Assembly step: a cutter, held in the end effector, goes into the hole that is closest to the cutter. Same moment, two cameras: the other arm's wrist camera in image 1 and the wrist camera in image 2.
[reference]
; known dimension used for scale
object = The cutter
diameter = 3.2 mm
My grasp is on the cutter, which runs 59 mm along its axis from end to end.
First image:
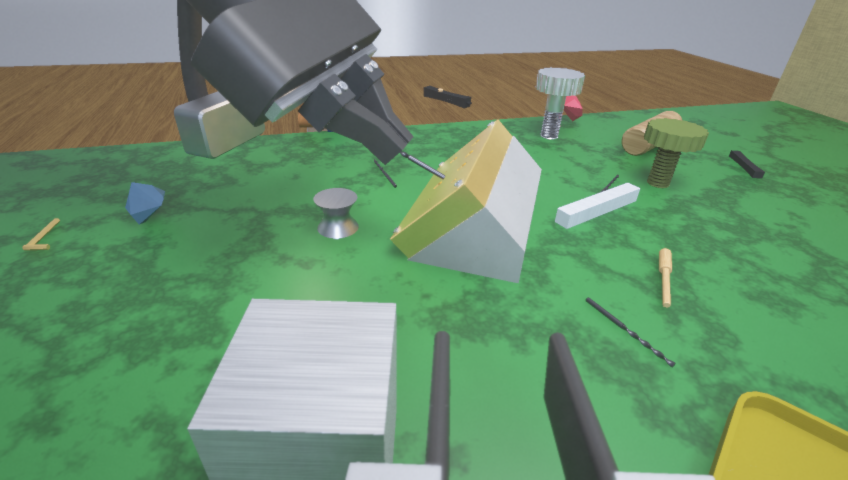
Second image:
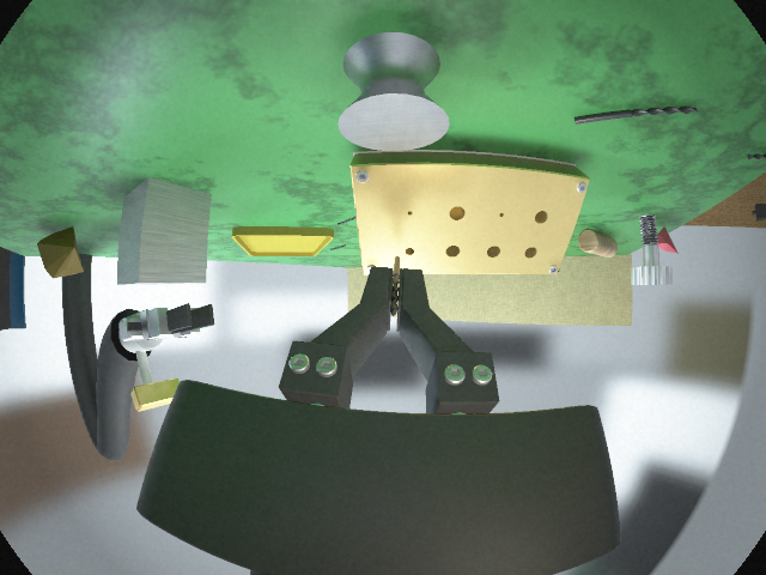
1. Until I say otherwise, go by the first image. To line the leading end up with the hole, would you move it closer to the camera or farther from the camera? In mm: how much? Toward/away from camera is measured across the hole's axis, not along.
6.0 mm farther
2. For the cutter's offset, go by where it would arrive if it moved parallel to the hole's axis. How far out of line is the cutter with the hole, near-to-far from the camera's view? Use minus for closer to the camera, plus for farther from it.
-6.0 mm
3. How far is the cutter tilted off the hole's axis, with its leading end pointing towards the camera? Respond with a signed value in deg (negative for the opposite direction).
+9
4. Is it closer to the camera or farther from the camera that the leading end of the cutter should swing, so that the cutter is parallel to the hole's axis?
farther
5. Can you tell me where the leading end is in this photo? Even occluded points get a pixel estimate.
(444, 177)
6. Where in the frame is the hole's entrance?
(453, 180)
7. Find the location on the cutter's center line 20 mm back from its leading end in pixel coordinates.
(417, 162)
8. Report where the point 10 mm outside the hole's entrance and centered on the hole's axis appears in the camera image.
(443, 169)
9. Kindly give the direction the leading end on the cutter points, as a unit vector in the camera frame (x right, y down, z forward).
[0.87, 0.50, 0.02]
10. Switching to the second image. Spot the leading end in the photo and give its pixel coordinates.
(397, 258)
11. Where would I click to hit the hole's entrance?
(409, 251)
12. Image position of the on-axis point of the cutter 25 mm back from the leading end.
(396, 275)
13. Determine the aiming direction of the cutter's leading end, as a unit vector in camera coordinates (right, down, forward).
[0.06, -0.40, 0.91]
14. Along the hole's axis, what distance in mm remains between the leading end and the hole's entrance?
6.3 mm
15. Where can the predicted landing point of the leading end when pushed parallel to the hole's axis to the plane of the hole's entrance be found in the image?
(397, 251)
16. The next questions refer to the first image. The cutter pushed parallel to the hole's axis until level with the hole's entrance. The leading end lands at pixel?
(451, 185)
